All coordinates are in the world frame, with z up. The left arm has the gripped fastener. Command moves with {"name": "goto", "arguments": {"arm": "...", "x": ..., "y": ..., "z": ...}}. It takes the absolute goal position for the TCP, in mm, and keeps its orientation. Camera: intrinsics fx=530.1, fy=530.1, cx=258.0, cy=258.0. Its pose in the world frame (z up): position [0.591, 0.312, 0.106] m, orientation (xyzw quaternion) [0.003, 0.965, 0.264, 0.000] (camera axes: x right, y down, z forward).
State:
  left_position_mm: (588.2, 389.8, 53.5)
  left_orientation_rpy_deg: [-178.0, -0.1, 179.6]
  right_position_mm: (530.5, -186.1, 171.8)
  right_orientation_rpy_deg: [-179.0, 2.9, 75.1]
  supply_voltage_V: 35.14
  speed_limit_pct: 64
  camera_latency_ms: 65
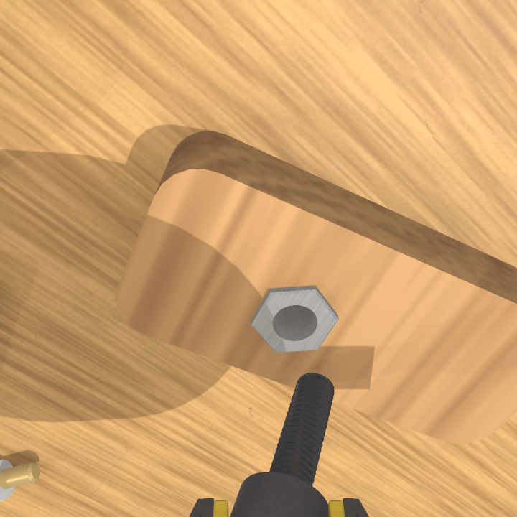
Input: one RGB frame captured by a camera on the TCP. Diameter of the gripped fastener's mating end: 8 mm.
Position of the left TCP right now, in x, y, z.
(588.2, 389.8, 53.5)
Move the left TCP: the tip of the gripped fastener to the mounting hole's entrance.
{"name": "goto", "arguments": {"arm": "left", "x": 592.7, "y": 375.6, "z": 50.9}}
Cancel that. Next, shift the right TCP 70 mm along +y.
{"name": "goto", "arguments": {"arm": "right", "x": 530.5, "y": -116.1, "z": 171.8}}
